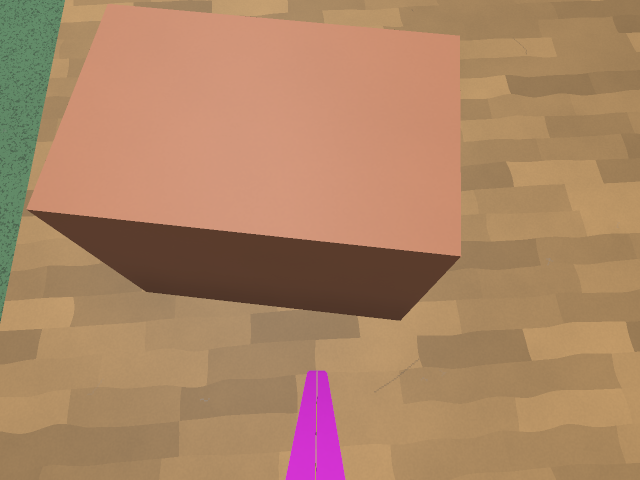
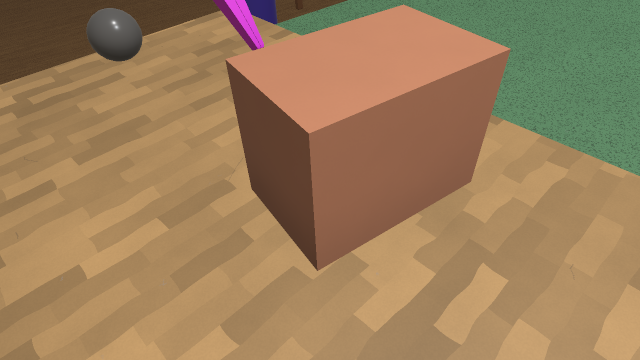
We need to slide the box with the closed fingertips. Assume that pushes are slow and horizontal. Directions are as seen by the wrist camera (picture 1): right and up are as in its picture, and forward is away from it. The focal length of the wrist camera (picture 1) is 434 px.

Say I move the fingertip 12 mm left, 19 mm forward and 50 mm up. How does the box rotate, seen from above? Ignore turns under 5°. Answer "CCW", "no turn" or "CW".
no turn

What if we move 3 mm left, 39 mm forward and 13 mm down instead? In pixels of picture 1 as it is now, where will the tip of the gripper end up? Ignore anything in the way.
(308, 379)

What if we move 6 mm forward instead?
(317, 369)
